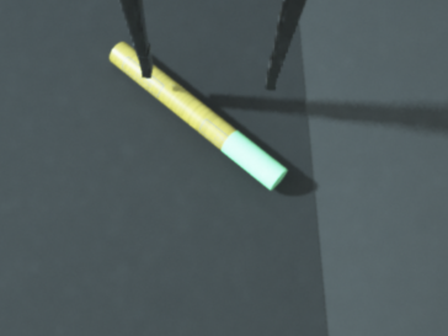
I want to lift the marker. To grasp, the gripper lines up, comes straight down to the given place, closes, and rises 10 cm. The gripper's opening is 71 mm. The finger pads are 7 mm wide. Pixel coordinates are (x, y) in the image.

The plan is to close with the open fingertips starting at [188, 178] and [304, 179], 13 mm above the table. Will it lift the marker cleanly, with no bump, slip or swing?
No.
